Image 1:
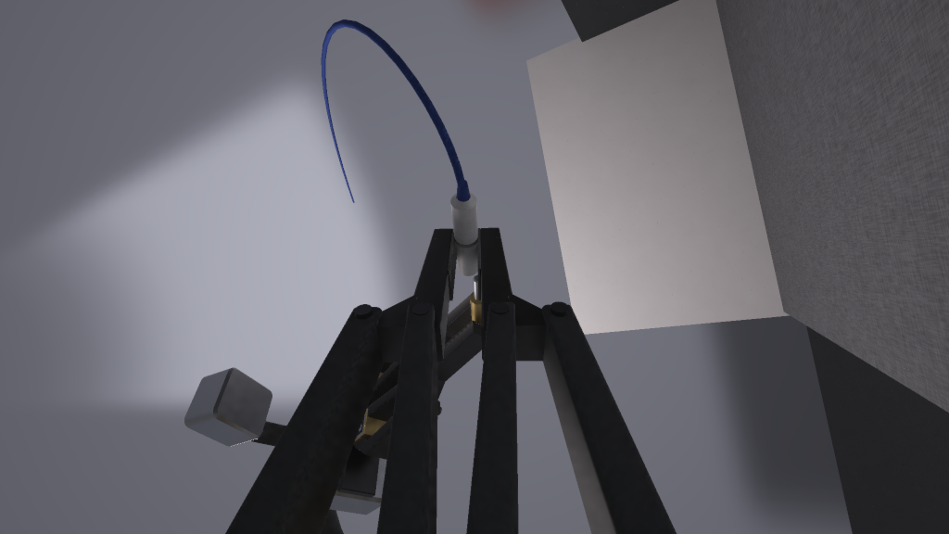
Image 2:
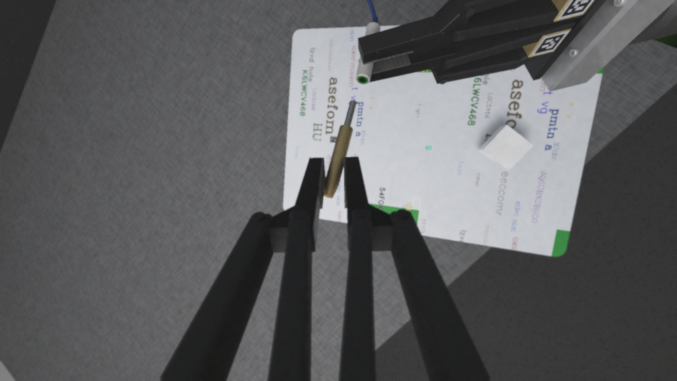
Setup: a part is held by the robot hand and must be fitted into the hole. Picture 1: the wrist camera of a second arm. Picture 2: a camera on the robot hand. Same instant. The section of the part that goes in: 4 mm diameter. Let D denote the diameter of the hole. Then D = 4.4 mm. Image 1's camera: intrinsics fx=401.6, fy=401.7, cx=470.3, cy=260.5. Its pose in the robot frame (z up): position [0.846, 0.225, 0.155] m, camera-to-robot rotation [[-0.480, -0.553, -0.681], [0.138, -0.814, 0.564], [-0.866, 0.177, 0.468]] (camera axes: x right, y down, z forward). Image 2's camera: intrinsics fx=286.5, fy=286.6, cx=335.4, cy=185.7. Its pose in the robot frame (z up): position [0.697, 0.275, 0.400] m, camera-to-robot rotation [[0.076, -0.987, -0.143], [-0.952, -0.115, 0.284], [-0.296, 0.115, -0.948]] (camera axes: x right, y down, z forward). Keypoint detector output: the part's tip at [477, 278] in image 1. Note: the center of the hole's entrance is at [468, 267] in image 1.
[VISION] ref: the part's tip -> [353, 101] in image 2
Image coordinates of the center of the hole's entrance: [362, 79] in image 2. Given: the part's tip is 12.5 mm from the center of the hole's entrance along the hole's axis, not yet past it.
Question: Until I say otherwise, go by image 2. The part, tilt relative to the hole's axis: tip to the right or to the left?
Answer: right
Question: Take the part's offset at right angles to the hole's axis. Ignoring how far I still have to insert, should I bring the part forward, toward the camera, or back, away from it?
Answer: I should bring it forward.
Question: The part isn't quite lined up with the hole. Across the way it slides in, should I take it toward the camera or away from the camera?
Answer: toward
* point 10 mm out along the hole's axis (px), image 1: [469, 281]
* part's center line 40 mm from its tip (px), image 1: [479, 317]
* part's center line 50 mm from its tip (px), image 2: [332, 181]
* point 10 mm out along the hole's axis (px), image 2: [359, 94]
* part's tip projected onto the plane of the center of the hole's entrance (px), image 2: [357, 83]
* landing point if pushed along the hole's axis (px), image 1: [477, 261]
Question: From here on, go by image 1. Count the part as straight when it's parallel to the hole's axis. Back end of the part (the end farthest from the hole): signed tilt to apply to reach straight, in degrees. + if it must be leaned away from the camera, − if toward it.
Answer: -2°
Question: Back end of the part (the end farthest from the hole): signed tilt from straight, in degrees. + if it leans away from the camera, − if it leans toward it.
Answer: 2°
